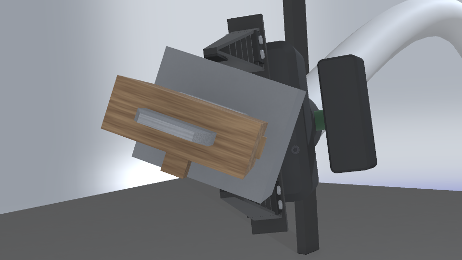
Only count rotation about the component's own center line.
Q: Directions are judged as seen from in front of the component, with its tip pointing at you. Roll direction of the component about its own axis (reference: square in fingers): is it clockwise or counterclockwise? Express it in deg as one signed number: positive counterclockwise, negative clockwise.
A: -25.6
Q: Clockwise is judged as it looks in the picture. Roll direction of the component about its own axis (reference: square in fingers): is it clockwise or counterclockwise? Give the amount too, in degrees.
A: Clockwise, 25.6°
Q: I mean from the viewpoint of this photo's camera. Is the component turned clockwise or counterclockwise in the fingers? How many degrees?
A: Clockwise, 25.6°
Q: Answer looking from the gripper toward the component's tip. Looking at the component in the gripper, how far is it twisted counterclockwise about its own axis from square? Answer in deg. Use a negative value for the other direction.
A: +25.6
